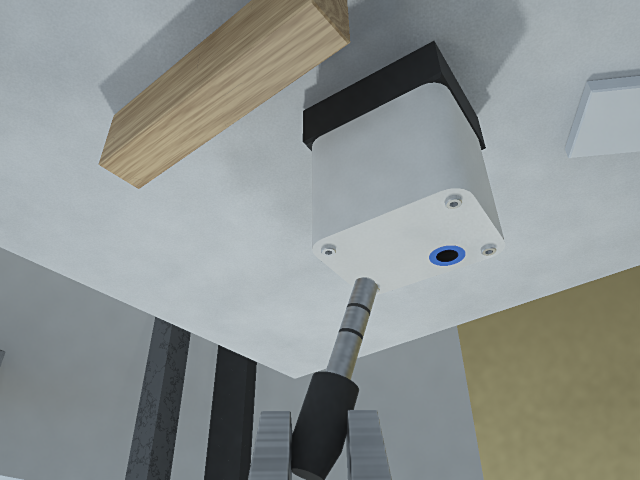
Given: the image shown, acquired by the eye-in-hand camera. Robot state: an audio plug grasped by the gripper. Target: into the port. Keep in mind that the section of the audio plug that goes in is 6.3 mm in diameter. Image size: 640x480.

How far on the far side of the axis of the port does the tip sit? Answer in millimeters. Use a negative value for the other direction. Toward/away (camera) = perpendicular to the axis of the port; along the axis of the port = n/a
-22.2

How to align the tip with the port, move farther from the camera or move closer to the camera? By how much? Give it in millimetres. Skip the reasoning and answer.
22.2 mm farther

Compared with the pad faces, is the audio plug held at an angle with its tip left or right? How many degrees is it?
18° right

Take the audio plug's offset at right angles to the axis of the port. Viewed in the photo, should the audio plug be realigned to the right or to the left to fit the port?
Right

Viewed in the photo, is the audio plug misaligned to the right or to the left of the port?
Left

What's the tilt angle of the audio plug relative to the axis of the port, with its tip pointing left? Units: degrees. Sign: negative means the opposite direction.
-18

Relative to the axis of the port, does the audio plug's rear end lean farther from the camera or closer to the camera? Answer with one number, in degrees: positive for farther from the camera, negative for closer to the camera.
-5

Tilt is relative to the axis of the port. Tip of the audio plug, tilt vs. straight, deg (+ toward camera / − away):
-5°

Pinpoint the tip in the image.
(367, 281)

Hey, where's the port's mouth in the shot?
(447, 255)

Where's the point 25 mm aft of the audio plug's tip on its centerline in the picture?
(341, 364)

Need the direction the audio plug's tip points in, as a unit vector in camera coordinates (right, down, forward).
[0.30, -0.76, 0.58]

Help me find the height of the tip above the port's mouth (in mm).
19.9

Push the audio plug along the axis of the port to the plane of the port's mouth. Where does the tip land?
(363, 223)

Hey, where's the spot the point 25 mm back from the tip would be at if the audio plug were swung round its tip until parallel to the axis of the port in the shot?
(373, 370)

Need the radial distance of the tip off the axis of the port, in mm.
32.5
